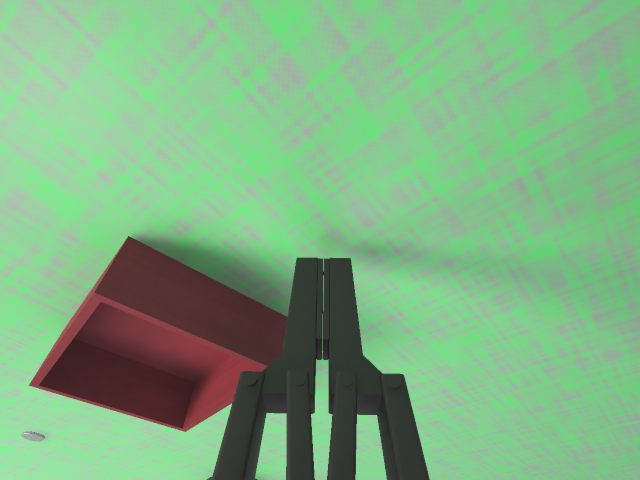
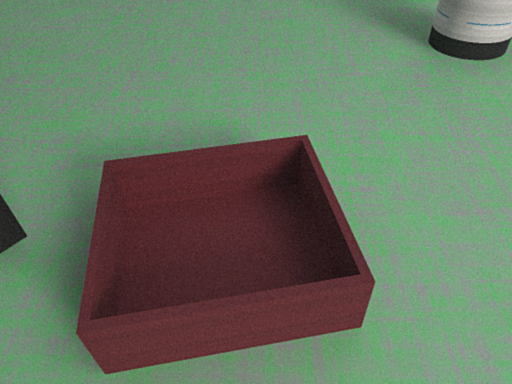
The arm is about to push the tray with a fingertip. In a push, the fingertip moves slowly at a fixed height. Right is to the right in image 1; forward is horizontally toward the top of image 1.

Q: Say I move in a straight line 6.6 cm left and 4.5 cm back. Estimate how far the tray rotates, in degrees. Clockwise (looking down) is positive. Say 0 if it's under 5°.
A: 0

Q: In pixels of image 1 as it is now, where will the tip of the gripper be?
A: [197, 326]

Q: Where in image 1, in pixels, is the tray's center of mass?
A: [164, 342]

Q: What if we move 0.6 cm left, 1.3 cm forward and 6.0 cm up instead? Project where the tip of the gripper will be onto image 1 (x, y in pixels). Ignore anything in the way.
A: [302, 383]

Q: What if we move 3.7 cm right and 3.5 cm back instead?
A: [395, 318]

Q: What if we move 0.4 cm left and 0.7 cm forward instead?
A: [314, 257]

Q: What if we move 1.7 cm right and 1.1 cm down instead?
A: [361, 252]

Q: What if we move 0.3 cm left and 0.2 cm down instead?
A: [317, 266]
